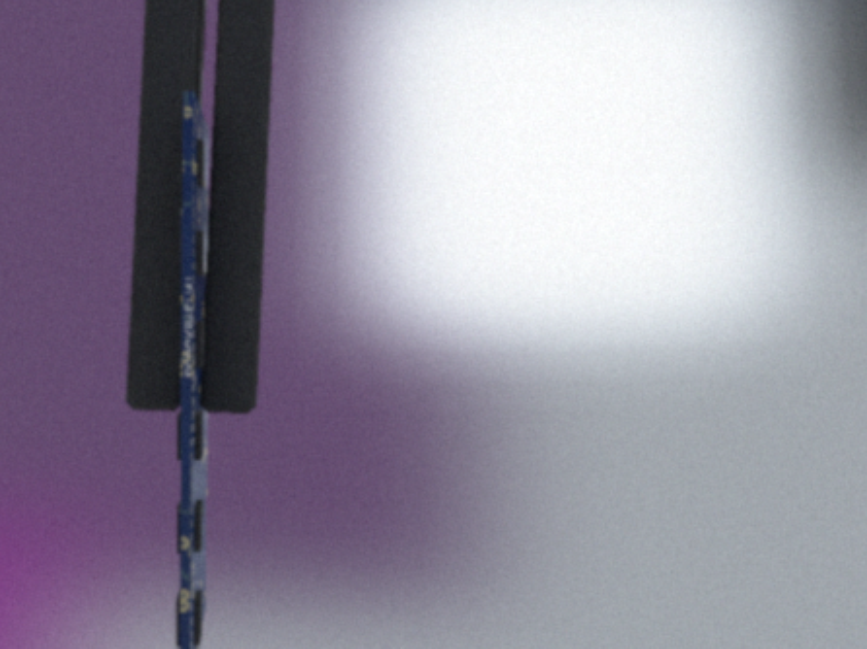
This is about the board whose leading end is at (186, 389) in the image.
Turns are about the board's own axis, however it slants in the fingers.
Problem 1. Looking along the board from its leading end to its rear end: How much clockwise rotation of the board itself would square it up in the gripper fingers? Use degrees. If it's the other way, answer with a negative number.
2

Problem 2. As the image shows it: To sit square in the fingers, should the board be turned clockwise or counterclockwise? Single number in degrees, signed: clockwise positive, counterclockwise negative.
2

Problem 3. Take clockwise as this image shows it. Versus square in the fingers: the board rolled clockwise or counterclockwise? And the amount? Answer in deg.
2 deg counterclockwise
